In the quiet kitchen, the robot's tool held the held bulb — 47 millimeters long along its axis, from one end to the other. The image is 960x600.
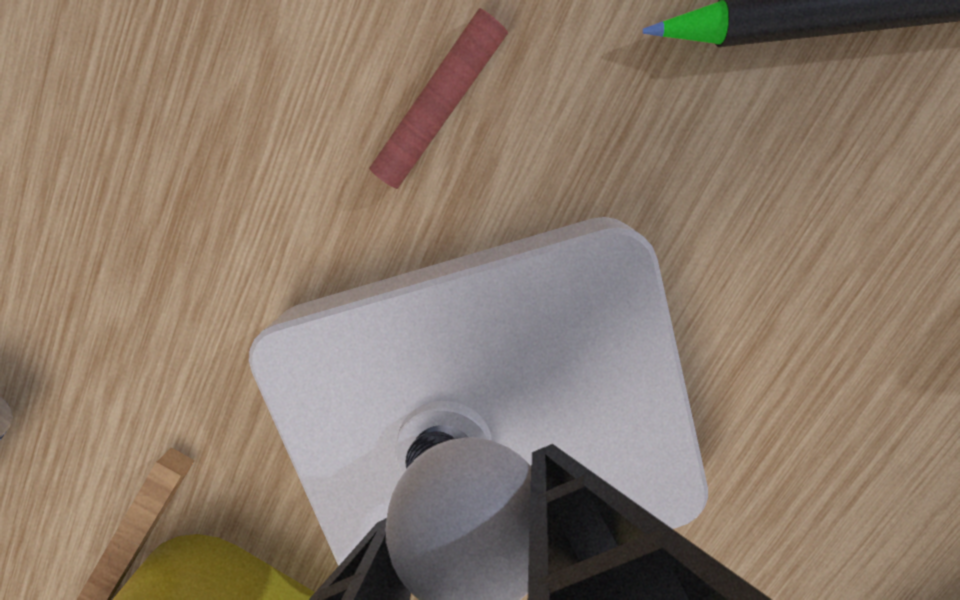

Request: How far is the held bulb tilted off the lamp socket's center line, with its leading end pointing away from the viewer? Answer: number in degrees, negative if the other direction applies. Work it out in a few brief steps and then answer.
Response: Leading end at (432, 458)
30 mm back along its center line: (467, 518)
If it were straight, that would be at (416, 546)
The difference has a component of 29.2 px toward the viewer
At about 4.5 px/mm, that's 29.2 / 4.5 = 6.5 mm
Its tail end leans asin(6.5 / 30) = 13° that way, so its leading end points away from the viewer
=> 13
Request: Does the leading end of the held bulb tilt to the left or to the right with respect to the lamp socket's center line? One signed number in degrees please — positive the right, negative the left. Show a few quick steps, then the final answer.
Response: Leading end at (432, 458)
30 mm back along its center line: (467, 518)
If it were straight, that would be at (416, 546)
The difference has a component of 45.3 px to the right
At about 5.34 px/mm, that's 45.3 / 5.34 = 8.5 mm
Its tail end leans asin(8.5 / 30) = 16° that way, so its leading end points to the left
=> -16
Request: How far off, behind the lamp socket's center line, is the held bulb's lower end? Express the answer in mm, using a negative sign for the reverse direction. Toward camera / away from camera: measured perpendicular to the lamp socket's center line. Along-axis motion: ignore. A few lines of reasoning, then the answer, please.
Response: Leading end at (432, 458), lamp socket at (443, 453)
Gap along the axis ≈ 3.3 mm
Pushed straight in, it lands at (434, 450)
Its miss has a component of 1.1 px toward the viewer
Scale that way ≈ 3.62 px/mm
Offset = 1.1 / 3.62 = 0.3 mm
=> -0.3
